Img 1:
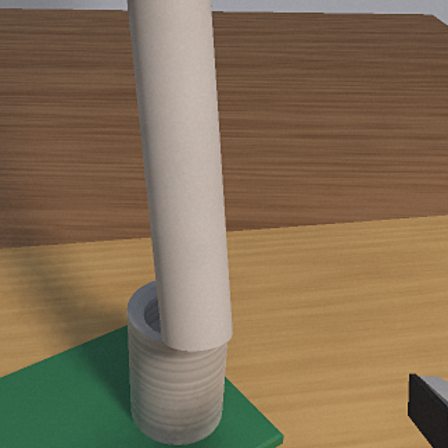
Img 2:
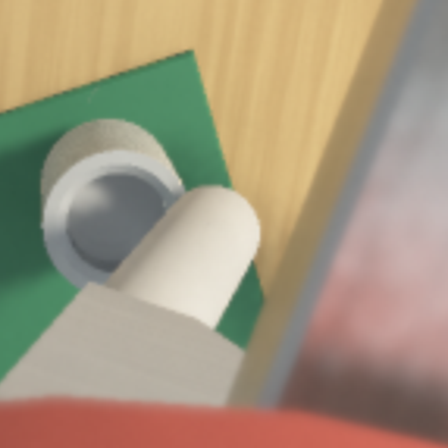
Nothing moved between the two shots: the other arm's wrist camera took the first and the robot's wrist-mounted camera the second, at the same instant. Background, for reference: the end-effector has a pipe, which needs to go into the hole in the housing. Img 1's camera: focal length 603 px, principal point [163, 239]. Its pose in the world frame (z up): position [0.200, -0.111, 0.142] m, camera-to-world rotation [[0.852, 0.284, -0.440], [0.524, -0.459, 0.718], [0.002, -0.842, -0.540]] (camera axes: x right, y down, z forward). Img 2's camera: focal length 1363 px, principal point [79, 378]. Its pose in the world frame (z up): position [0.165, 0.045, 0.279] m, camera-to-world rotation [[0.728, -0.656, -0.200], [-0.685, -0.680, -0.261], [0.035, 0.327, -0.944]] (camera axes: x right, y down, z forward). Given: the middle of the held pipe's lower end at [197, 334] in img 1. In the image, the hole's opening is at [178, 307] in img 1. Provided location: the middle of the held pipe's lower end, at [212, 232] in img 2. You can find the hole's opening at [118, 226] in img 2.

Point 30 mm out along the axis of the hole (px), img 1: [180, 207]
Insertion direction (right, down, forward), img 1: [0.00, 0.84, 0.54]
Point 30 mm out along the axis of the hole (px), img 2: [130, 268]
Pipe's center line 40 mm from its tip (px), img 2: [166, 297]
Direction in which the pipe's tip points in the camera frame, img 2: [0.26, -0.33, 0.91]
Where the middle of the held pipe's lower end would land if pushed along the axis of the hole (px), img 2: [208, 226]
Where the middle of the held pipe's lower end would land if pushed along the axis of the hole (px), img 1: [196, 349]
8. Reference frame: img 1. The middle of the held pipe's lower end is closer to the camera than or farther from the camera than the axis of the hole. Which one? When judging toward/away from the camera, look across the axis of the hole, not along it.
Closer
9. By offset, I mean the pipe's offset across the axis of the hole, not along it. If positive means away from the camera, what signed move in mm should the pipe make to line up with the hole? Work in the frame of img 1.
+15 mm
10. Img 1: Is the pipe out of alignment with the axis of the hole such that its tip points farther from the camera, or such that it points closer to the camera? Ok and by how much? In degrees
Closer, 16°
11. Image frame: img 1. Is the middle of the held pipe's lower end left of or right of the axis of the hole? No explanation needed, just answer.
Right
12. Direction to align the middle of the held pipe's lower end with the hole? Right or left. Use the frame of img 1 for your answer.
Left
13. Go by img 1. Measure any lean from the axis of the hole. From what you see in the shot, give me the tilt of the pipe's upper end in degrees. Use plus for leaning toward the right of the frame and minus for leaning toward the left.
-6°
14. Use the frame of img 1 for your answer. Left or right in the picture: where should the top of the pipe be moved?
Right
